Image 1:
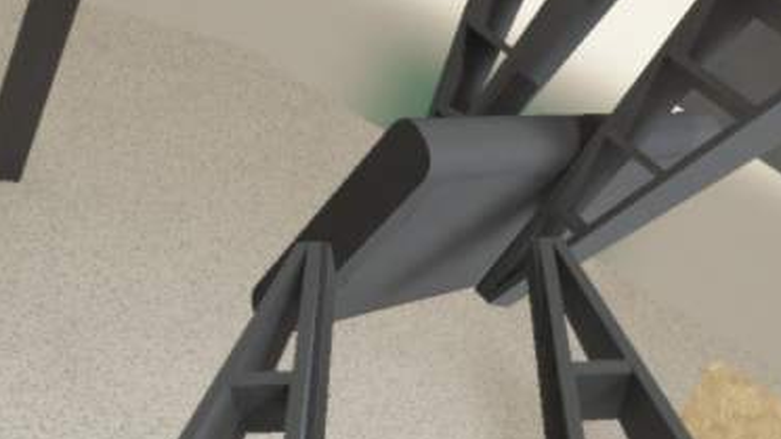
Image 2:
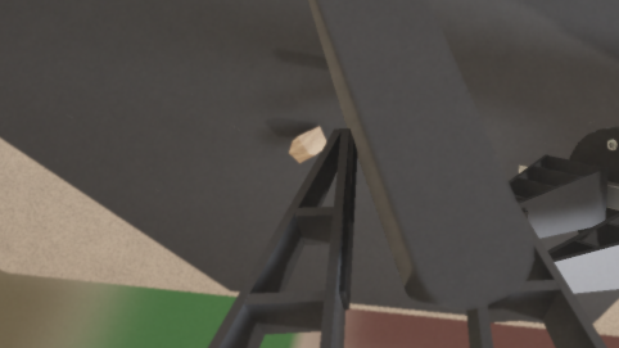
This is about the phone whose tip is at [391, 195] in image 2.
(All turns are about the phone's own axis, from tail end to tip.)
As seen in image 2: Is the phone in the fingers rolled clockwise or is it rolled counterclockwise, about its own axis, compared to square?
counterclockwise
